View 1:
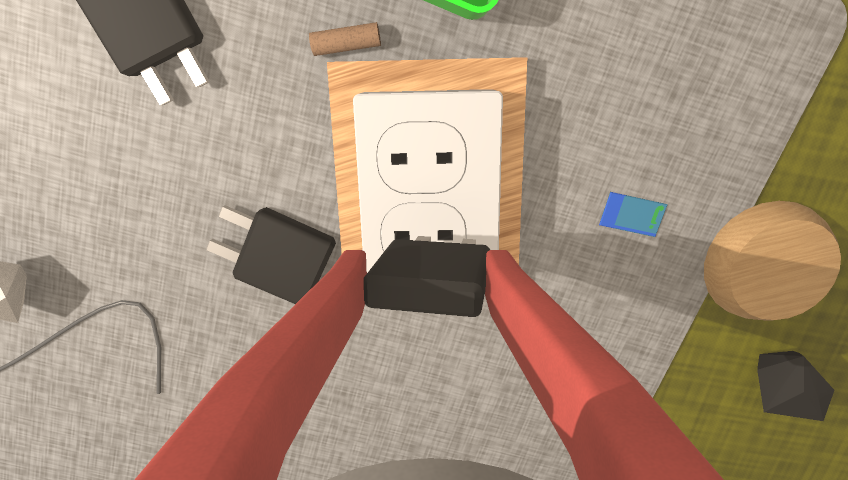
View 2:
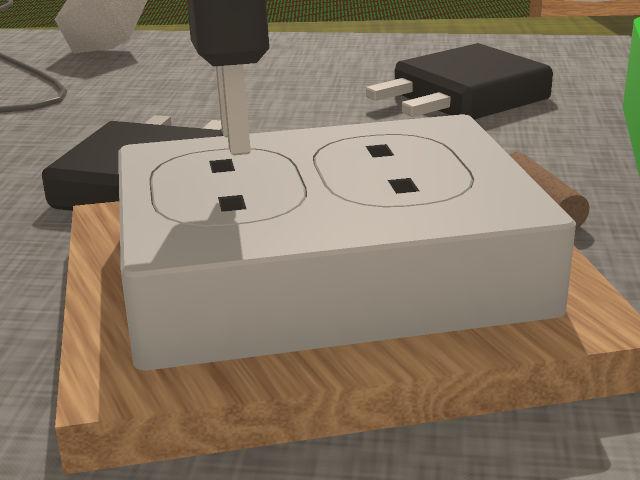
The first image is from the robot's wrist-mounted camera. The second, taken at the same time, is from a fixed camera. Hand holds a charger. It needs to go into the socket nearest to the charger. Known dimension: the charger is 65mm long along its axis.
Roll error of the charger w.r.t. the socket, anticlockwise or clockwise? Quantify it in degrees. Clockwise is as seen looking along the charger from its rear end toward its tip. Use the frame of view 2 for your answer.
clockwise, 1°
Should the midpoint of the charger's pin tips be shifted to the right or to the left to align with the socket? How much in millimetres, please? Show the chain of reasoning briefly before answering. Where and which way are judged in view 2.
Tip at (235, 143), socket at (226, 183)
Gap along the axis ≈ 14.3 mm
Pushed straight in, it lands at (239, 203)
Its miss has a component of 11.4 px to the right
Scale that way ≈ 4.4 px/mm
Offset = 11.4 / 4.4 = 2.6 mm
=> left, 2.6 mm
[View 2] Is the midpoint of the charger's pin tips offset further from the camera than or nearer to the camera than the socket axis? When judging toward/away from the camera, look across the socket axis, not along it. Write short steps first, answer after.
View 2: tip at (235, 143), socket at (226, 183)
View 1: tip at (446, 241), socket at (423, 235)
Let g be the gap along the axis, d the offset away from view 2's camera, and s the offset to the right in view 2
s ≈ 2.6 mm
In view 2 it looks 8.6 mm out along the axis: 0.92 g + 0.4 d = 8.6
In view 1 it looks 11.3 mm across the axis (right is positive): -1.0 d + 0.06 s = 11.3
Solving: g = 14.2 mm, d = -11.1 mm
=> nearer
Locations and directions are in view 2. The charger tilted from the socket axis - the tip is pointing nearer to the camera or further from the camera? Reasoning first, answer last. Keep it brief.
If it were straight, the charger would be seen about 69° from end-on
It's seen about 80° from end-on
Its rear end leans 80 - 69 = 11° further from the camera, so its tip points nearer to the camera
=> nearer
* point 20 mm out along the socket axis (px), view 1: (423, 248)
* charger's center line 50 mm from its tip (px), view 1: (427, 282)
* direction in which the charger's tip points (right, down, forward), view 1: [0.19, -0.32, 0.93]
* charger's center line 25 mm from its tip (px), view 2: (225, 25)
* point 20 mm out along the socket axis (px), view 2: (220, 101)
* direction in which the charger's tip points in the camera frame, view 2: [0.06, 0.96, 0.28]
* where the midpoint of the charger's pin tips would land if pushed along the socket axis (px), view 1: (445, 232)
